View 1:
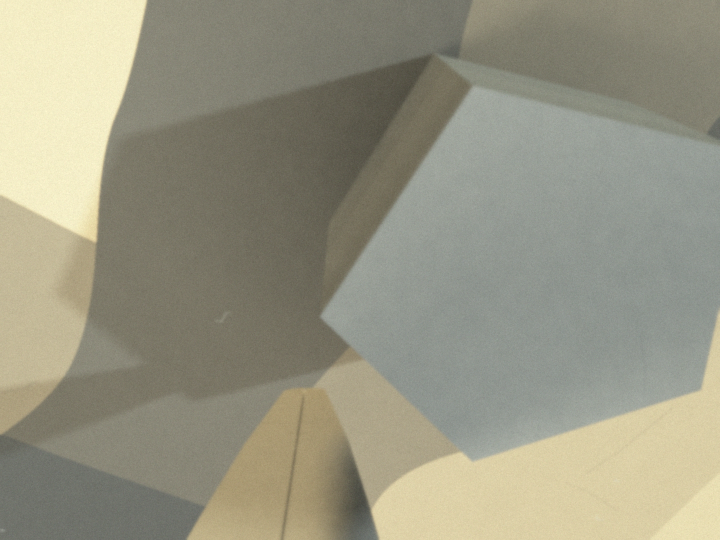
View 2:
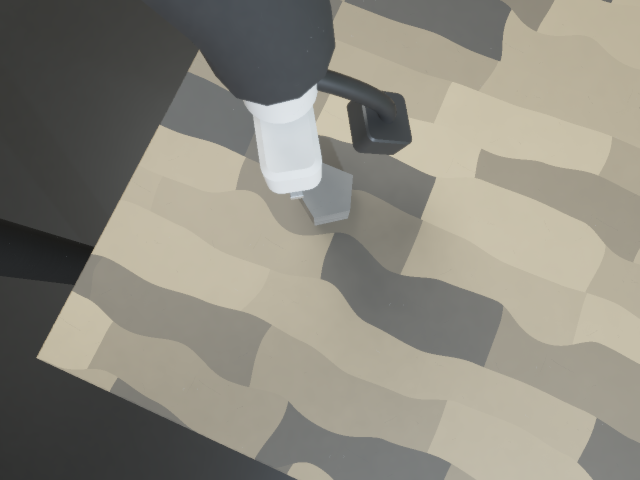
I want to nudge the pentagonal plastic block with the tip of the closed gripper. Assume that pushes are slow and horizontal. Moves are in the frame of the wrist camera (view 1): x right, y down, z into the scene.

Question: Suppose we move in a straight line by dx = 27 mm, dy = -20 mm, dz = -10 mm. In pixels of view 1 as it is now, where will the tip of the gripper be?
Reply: [471, 285]

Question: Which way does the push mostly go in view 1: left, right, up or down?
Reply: right

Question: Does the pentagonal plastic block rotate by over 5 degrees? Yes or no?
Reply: No

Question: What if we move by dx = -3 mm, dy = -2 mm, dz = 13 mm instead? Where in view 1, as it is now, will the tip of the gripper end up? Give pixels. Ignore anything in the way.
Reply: [296, 373]

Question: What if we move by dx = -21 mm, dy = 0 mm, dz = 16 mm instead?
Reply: [209, 382]
